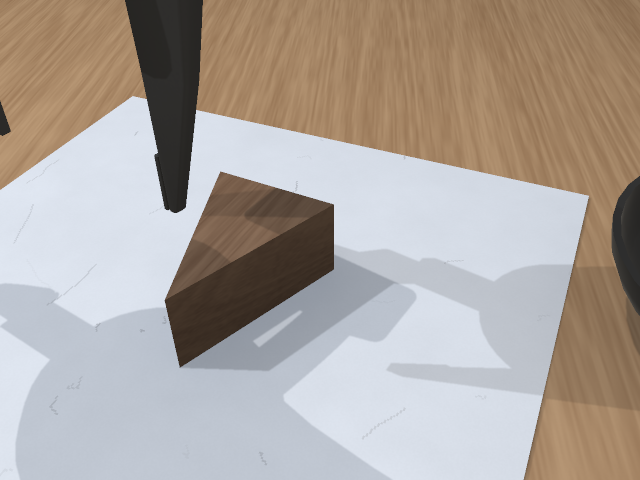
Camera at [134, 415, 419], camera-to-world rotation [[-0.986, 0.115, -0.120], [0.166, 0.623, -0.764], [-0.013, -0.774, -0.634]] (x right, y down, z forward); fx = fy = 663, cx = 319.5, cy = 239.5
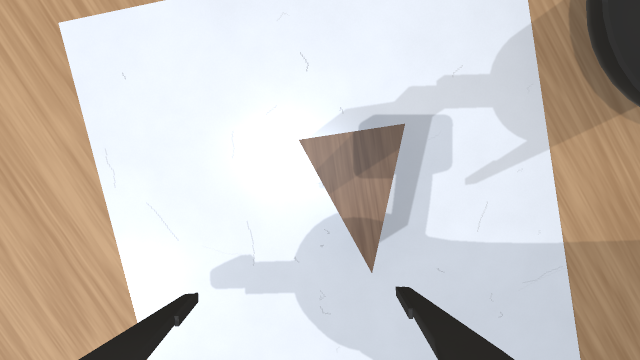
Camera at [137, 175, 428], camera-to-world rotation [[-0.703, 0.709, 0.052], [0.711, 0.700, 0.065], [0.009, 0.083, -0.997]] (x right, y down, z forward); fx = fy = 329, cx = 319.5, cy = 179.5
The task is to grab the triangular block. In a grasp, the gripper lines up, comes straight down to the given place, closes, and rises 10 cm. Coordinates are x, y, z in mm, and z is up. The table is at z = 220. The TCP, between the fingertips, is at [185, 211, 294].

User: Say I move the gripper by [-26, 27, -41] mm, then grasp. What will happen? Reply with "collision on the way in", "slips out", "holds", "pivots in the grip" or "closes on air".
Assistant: holds

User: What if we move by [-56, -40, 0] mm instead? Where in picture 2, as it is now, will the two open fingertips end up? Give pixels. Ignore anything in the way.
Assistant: [220, 133] and [425, 127]
